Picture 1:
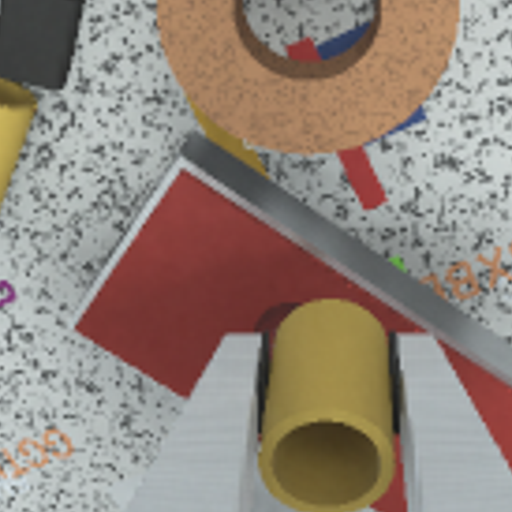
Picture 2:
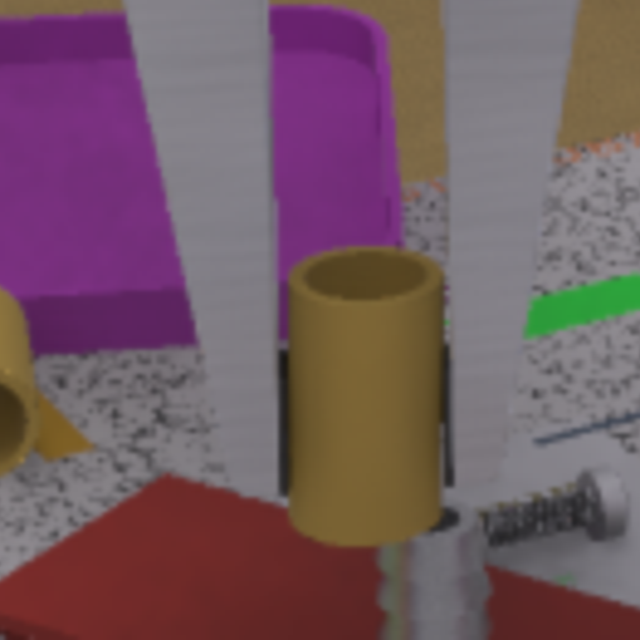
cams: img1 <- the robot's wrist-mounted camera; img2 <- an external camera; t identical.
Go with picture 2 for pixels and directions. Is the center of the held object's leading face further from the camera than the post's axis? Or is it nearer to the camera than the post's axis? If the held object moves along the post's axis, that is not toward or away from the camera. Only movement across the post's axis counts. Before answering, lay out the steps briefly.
Picture 2: leading end at (366, 513), post at (431, 519)
Picture 1: leading end at (331, 348), post at (286, 390)
Let g be the gap along the axis, d the offset away from picture 2's camera, and s the offset to the right in picture 2
s ≈ -8.8 mm
In picture 2 it looks 1.3 mm out along the axis: 0.89 g + 0.46 d = 1.3
In picture 1 it looks -8.1 mm out along the axis: 0.53 g + 0.84 d + 0.08 s = -8.1
Solving: g = 8.9 mm, d = -14.4 mm
Final answer: Nearer

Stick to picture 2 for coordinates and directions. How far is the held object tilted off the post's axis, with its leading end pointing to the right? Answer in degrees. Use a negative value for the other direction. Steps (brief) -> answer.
Leading end at (366, 513)
30 mm back along its center line: (366, 304)
If it were straight, that would be at (361, 306)
The difference has a component of 4.9 px to the right
At about 7.62 px/mm, that's 4.9 / 7.62 = 0.6 mm
Its rear end leans asin(0.6 / 30) = 1° that way, so its leading end points to the left
Final answer: -1
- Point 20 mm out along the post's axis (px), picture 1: (281, 449)
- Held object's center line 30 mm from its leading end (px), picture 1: (327, 449)
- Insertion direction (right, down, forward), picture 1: [0.00, -0.39, 0.92]
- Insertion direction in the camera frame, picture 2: [-0.02, 0.97, 0.26]
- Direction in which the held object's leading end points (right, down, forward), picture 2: [-0.04, 0.97, 0.23]
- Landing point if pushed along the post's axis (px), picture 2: (367, 573)
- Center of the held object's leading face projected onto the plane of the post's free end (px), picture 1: (331, 325)
